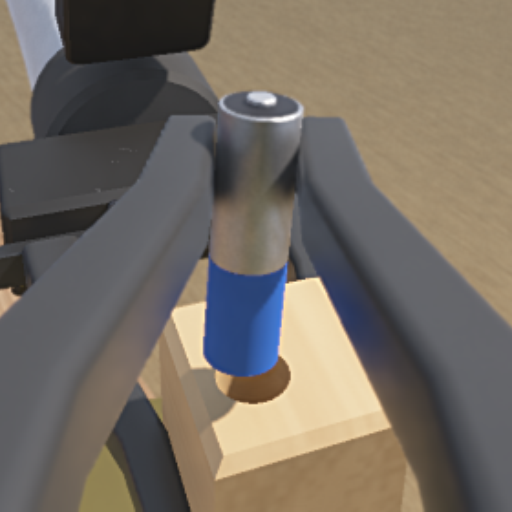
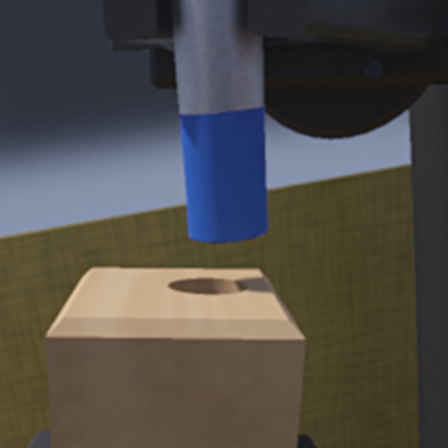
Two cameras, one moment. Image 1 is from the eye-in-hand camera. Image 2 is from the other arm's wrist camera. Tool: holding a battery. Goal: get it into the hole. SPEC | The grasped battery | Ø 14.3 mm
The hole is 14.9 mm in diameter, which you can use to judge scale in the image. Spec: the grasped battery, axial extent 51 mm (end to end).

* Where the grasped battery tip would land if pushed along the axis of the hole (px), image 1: (240, 389)
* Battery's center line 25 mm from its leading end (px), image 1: (250, 235)
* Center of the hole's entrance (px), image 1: (252, 374)
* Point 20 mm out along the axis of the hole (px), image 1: (253, 293)
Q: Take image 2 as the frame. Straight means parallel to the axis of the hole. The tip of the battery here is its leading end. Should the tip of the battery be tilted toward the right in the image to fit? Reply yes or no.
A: no
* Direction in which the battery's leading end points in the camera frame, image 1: [-0.08, 0.95, 0.31]
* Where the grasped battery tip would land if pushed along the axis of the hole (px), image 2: (226, 282)
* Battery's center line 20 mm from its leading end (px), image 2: (222, 116)
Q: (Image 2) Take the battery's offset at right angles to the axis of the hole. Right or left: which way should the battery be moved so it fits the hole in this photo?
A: left
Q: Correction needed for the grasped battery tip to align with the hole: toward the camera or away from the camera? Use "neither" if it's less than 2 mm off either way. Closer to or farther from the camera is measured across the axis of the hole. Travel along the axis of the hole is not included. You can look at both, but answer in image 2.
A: Toward
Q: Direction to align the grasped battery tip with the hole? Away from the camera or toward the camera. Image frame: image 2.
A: Toward
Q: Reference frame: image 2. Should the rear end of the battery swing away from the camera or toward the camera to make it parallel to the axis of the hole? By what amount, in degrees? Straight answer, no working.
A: Away, 5°
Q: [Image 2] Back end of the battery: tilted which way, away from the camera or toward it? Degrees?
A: Toward the camera, 5°
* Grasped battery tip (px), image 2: (228, 234)
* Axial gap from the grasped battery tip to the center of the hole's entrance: 9.0 mm
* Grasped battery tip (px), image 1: (240, 353)
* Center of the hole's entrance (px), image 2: (208, 285)
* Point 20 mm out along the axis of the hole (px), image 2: (211, 171)
